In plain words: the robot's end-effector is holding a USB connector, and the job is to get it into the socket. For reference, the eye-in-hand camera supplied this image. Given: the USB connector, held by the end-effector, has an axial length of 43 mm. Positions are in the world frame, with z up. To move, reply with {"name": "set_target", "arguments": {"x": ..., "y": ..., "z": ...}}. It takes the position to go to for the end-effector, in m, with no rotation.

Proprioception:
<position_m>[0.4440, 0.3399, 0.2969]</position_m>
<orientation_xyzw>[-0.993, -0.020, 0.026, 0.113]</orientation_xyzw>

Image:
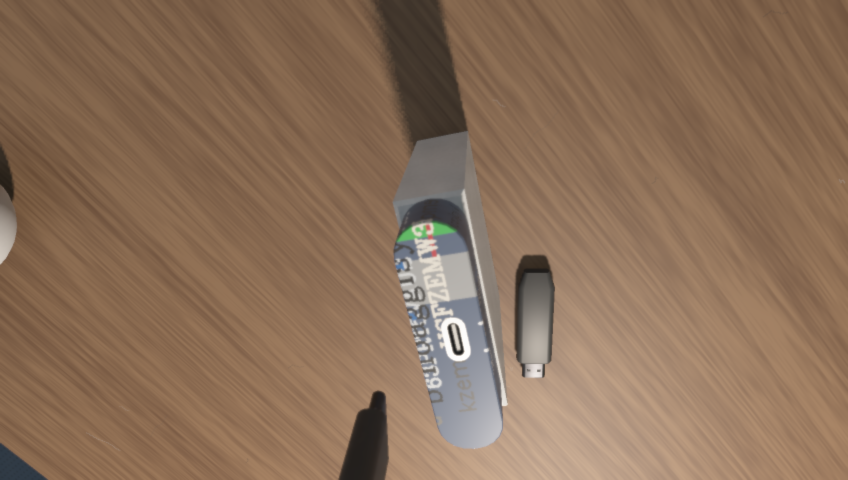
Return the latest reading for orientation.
[-0.993, -0.020, 0.026, 0.113]

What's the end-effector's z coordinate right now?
0.2969 m
